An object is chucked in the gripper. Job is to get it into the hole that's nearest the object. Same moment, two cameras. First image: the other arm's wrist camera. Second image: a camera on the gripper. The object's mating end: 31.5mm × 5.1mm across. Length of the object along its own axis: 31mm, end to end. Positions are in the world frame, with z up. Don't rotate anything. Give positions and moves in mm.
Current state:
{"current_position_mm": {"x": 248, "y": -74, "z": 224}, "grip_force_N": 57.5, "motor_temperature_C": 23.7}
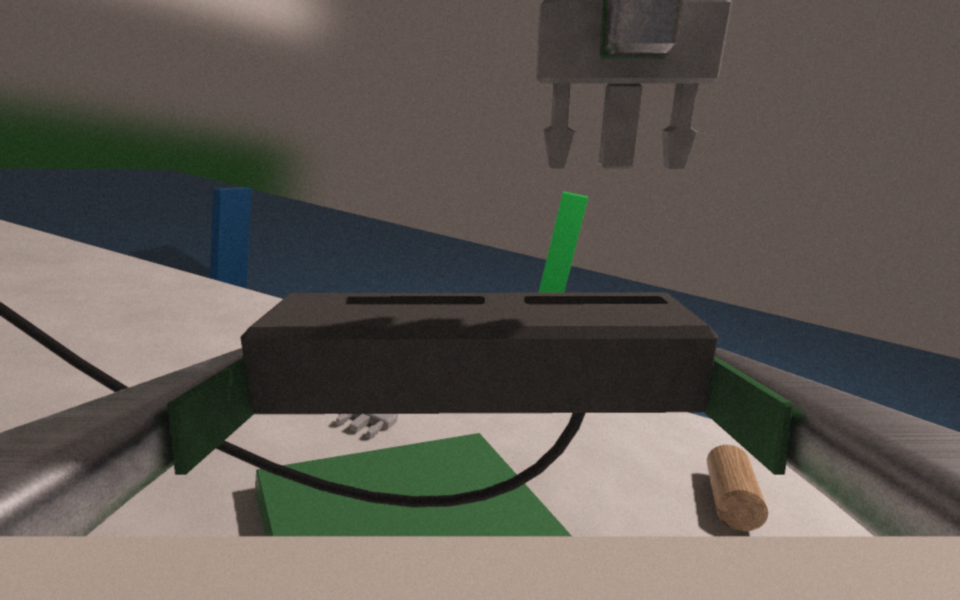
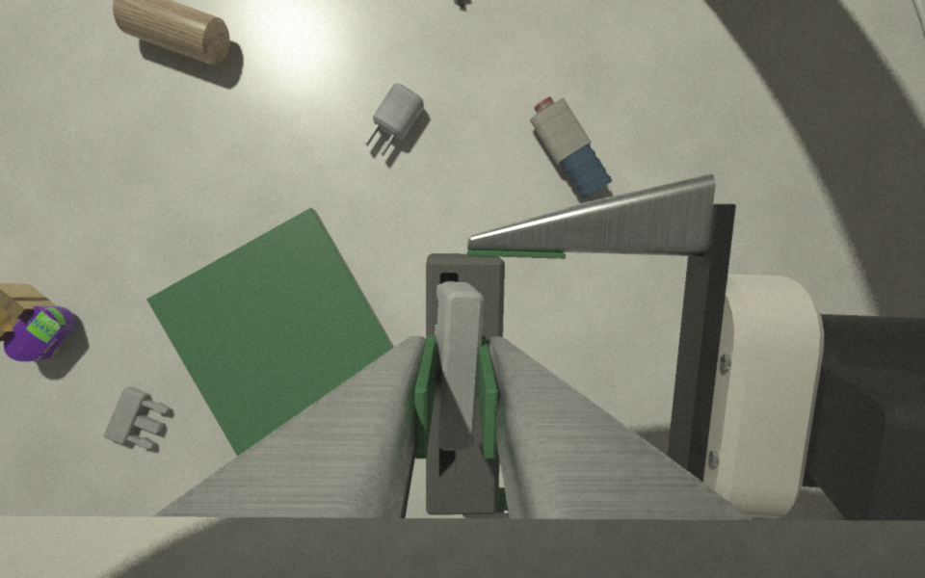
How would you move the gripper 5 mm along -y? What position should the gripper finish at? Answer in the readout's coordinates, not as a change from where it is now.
{"x": 248, "y": -79, "z": 224}
